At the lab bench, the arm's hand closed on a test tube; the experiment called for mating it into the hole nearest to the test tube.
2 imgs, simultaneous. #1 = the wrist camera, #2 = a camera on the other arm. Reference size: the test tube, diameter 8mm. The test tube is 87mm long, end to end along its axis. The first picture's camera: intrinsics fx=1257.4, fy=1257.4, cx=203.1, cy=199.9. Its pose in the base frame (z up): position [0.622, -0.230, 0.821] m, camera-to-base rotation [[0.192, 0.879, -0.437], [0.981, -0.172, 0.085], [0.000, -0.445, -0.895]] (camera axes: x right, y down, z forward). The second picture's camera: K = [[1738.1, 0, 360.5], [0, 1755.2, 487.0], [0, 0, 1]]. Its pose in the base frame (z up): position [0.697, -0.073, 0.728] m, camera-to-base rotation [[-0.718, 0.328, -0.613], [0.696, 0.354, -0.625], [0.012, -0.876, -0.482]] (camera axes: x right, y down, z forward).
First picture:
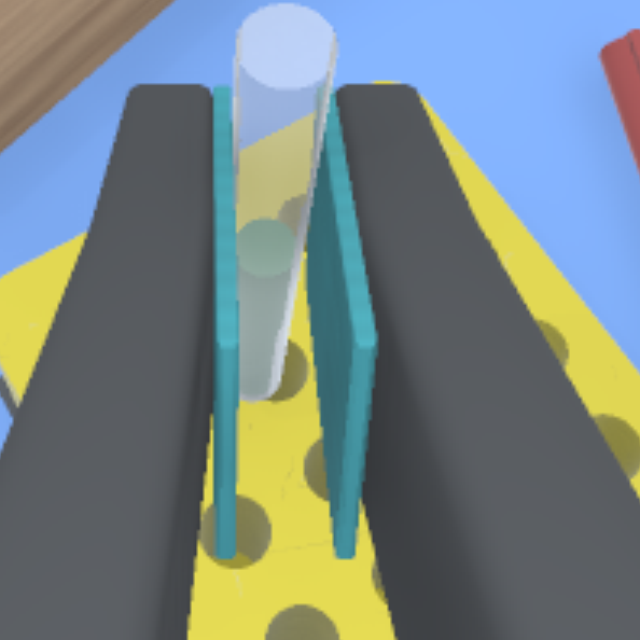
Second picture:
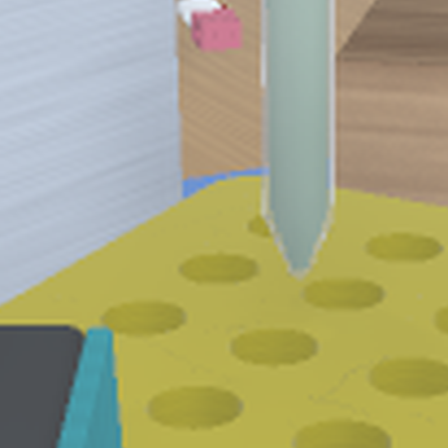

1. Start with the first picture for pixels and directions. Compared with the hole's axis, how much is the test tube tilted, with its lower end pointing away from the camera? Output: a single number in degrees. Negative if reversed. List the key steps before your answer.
Lower end at [250, 389]
50 mm back along its center line: [265, 241]
If it were straight, that would be at [265, 241]
The difference has a component of 0.0 px away from the camera
At about 8.72 px/mm, that's 0.0 / 8.72 = 0.0 mm
Its tail end leans asin(0.0 / 50) = 0° that way
=> 0

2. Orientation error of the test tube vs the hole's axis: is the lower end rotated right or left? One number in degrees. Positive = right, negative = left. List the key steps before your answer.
Lower end at [250, 389]
50 mm back along its center line: [265, 241]
If it were straight, that would be at [265, 241]
The difference has a component of 0.0 px left
At about 9.61 px/mm, that's 0.0 / 9.61 = 0.0 mm
Its tail end leans asin(0.0 / 50) = 0° that way
=> 0

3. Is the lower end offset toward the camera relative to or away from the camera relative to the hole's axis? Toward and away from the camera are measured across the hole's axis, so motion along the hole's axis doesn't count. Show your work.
The first picture: lower end at [250, 389], hole at [274, 368]
The second picture: lower end at [299, 274], hole at [343, 293]
Let g be the gap along the axis, d the offset away from the first picture's camera, and s the offset to the right in the first picture
s ≈ -3.0 mm
In the first picture it looks -3.5 mm out along the axis: 0.33 g + 0.94 d + 0.02 s = -3.5
In the second picture it looks 2.2 mm out along the axis: 0.92 g + 0.16 d - 0.35 s = 2.2
Solving: g = 2.0 mm, d = -4.4 mm
=> toward

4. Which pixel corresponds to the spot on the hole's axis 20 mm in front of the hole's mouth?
[282, 317]

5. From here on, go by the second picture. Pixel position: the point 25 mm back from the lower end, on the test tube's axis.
[298, 60]

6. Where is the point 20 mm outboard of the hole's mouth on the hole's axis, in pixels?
[344, 125]

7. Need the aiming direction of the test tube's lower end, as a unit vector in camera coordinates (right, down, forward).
[-0.01, 0.88, 0.48]

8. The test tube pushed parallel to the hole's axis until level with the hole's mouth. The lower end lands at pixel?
[299, 290]

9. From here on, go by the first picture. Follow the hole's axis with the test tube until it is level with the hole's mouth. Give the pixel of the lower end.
[249, 394]
